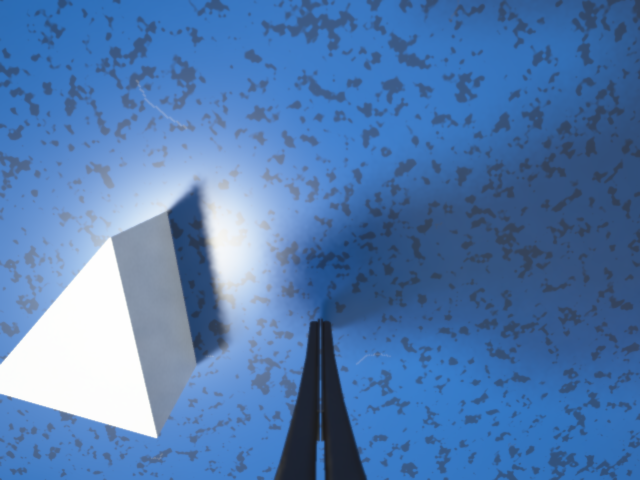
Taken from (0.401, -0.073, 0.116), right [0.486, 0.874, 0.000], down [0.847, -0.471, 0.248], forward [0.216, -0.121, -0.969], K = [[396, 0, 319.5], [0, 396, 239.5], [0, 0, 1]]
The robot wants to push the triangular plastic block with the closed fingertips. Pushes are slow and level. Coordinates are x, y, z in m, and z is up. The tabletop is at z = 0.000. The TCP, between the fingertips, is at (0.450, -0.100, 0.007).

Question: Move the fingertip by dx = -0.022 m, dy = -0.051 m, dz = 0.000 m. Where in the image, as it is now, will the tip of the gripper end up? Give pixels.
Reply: (140, 348)

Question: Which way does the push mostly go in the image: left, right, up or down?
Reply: left

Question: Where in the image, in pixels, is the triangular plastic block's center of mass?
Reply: (117, 327)

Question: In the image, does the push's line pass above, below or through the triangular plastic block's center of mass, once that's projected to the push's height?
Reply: Below it

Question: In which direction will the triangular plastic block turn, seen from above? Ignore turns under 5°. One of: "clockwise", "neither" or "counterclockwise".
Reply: clockwise
